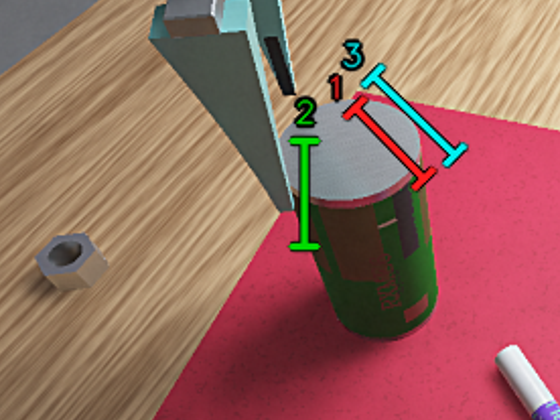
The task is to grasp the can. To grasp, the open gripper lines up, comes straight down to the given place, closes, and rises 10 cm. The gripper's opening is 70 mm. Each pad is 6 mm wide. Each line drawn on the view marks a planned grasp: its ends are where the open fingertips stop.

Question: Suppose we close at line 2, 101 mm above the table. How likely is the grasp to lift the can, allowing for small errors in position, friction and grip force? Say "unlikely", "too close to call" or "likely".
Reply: unlikely
